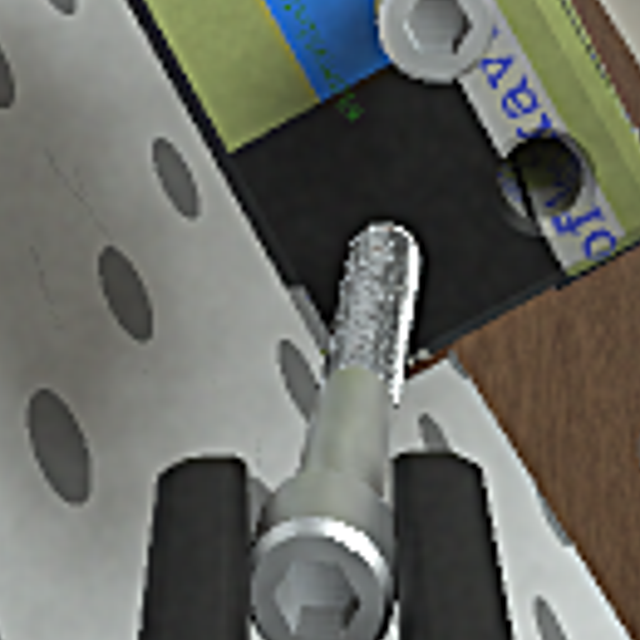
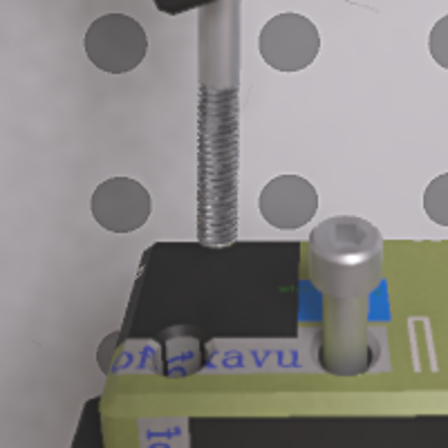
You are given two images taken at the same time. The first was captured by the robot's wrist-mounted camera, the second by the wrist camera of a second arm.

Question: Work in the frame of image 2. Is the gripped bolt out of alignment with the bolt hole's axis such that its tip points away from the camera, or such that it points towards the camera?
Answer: Towards

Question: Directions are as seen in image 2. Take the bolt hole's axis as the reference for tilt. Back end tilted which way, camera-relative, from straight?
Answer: Away from the camera.

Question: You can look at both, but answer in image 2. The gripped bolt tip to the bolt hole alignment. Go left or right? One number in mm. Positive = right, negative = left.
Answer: -5

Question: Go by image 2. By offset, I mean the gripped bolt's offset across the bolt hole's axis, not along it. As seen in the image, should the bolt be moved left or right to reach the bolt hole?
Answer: Left

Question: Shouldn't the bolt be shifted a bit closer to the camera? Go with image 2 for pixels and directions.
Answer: Yes

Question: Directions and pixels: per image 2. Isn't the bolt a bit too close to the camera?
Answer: No

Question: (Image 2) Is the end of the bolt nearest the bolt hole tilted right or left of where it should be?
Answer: left

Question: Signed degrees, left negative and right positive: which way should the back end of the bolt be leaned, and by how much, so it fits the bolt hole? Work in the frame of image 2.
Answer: -3°
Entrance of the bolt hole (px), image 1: (543, 182)
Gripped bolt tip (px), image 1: (386, 256)
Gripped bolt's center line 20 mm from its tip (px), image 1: (355, 409)
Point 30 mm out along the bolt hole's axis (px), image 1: (613, 384)
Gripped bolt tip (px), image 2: (217, 238)
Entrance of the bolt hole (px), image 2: (179, 350)
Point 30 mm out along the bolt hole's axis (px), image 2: (162, 105)
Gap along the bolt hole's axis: 6 mm
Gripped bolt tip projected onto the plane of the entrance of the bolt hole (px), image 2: (219, 278)
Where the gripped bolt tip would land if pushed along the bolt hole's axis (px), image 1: (381, 222)
